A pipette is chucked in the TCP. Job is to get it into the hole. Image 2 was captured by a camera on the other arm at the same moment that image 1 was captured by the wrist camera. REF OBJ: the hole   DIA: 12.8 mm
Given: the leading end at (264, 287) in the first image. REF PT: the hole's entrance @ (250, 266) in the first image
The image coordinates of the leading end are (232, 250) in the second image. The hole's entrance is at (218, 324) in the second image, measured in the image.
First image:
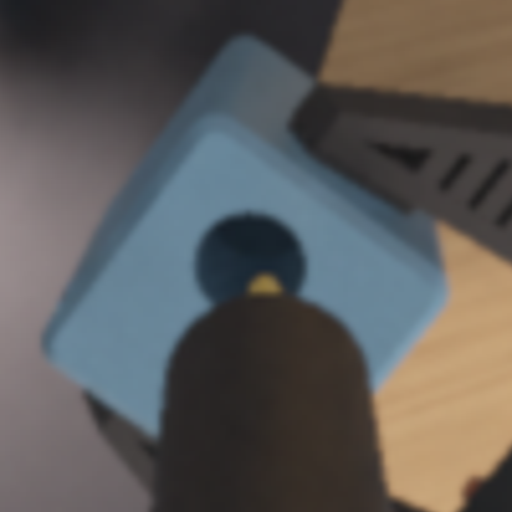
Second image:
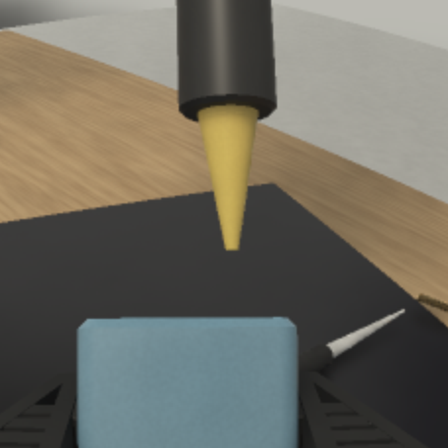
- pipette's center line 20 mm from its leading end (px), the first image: (266, 359)
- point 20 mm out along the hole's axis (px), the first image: (239, 319)
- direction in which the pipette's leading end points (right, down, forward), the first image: [-0.02, -0.35, 0.94]
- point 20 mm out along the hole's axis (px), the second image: (217, 219)
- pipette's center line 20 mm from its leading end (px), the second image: (229, 146)
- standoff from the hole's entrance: 14.0 mm
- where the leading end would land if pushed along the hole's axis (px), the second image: (233, 324)
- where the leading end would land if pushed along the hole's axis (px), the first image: (270, 252)

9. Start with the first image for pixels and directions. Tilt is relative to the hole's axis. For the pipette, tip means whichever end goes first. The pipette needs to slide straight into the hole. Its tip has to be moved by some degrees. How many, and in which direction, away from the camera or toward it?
2.9 degrees, away from the camera.

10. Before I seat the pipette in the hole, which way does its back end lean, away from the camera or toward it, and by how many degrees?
Away from the camera, by 2.9 degrees.

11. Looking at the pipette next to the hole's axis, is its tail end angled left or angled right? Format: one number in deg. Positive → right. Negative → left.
3.6

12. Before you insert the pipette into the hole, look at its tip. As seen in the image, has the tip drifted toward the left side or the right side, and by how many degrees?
The left side, 3.6 degrees

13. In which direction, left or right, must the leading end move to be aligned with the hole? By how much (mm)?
2.0 mm left

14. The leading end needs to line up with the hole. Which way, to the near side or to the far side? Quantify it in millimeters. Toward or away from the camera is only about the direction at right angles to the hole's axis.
2.0 mm to the far side

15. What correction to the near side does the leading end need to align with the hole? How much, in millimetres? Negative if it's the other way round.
-2.0
